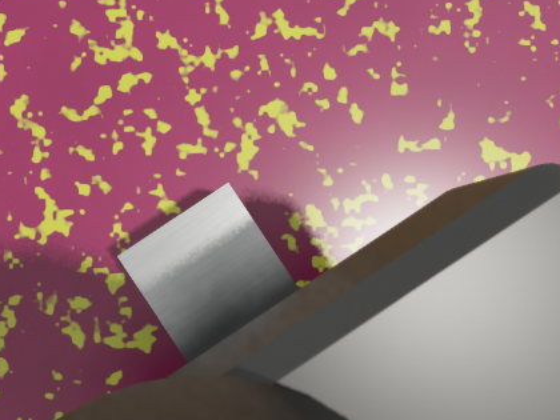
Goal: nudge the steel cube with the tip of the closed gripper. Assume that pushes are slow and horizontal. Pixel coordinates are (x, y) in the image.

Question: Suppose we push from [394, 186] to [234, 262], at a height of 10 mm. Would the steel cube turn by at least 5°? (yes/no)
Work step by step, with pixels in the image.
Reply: In the image, it goes mostly left.
The center of mass is at [214, 271].
The push's line passes through the center of mass.
Pushing left, through the center of mass, slides it with almost no turn.
Answer: no
